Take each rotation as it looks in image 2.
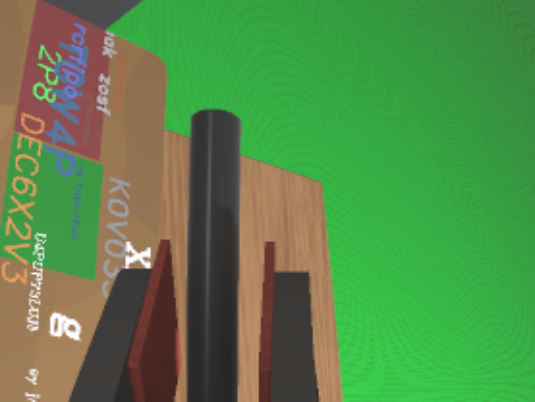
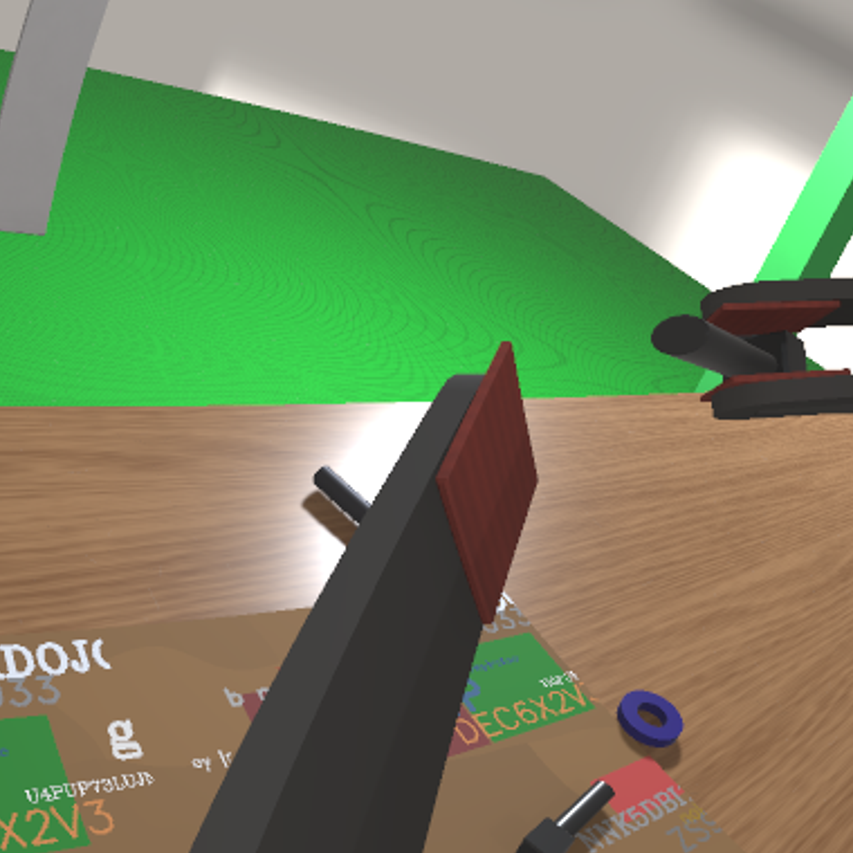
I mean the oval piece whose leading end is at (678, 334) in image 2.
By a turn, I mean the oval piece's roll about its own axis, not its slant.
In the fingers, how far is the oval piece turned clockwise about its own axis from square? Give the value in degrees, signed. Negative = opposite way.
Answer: 4
